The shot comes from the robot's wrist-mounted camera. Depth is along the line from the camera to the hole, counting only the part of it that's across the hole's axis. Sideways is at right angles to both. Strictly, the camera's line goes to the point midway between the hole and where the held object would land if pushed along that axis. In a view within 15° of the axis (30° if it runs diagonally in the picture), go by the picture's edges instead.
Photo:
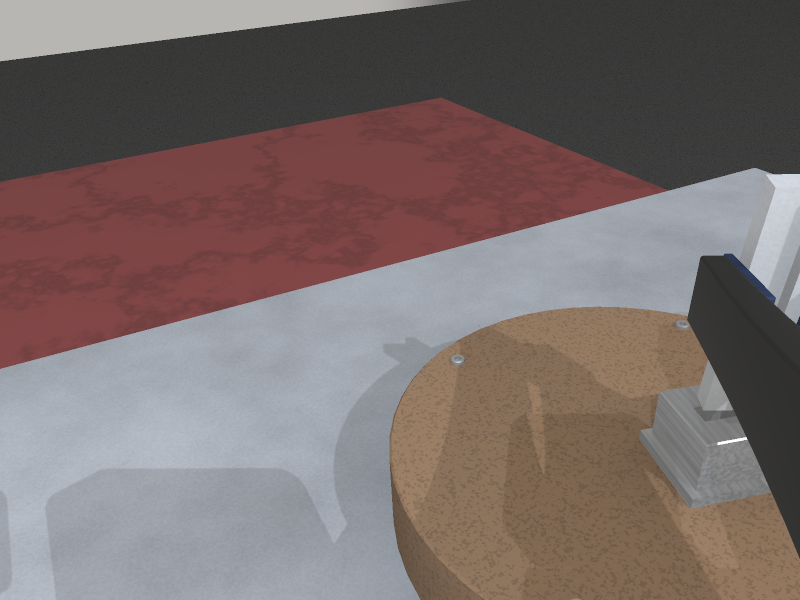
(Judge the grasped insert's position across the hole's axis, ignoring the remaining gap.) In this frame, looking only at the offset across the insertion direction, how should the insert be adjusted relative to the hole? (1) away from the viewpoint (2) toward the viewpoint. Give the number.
1

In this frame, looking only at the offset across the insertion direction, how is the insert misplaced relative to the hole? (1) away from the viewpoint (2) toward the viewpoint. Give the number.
2

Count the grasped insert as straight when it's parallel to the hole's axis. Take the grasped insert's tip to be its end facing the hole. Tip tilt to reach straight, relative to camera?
8° toward the camera.

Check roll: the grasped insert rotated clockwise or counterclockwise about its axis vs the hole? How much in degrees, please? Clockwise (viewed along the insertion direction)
13° clockwise

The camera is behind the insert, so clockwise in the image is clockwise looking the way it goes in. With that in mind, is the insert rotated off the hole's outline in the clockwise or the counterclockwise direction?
It's rotated off in the clockwise direction.
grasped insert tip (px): [724, 402]
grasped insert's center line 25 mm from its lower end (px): [753, 318]
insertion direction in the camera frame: [0.04, 0.86, 0.51]
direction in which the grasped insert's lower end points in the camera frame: [0.04, 0.77, 0.63]
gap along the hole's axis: 4 mm
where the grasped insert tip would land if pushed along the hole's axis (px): [721, 415]
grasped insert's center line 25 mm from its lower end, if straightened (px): [746, 308]
